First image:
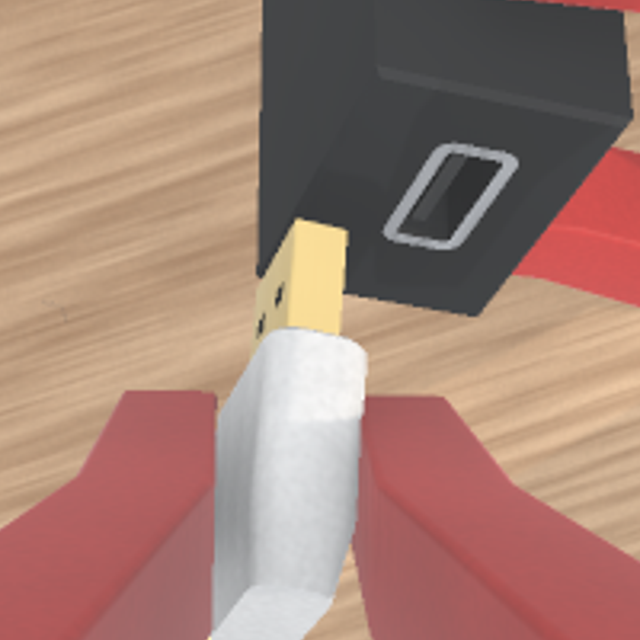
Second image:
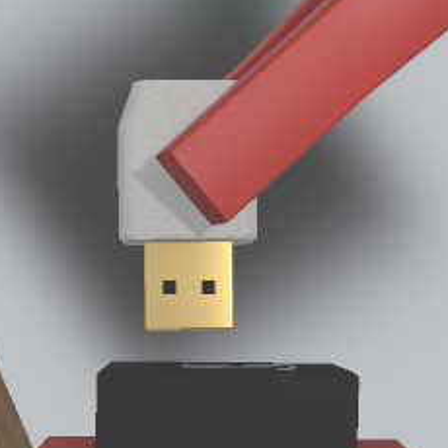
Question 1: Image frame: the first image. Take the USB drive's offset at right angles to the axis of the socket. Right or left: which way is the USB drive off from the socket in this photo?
It's off to the left.
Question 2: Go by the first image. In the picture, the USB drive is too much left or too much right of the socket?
Too much left
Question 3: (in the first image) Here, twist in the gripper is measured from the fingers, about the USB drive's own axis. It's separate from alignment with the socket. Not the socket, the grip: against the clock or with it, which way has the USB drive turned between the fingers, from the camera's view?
with
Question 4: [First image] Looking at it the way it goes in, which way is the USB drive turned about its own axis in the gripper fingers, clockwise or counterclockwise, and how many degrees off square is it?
14° clockwise
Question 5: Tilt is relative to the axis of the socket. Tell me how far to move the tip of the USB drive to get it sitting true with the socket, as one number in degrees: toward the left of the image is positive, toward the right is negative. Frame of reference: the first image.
4°
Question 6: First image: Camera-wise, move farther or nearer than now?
Nearer
